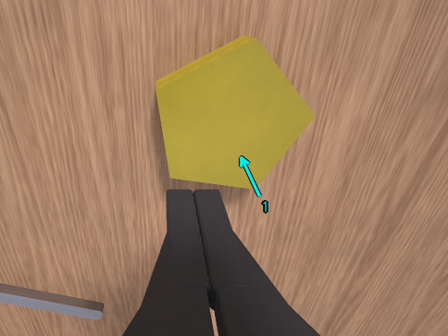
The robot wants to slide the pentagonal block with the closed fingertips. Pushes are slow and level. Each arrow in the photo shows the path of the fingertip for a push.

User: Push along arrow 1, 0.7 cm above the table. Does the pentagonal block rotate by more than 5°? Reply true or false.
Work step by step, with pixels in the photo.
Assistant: The push goes from (259, 195) to (241, 157).
In the photo, it goes mostly up.
The center of mass is at (225, 120).
The push's line passes through the center of mass.
Pushing up, through the center of mass, slides it with almost no turn.
Answer: false
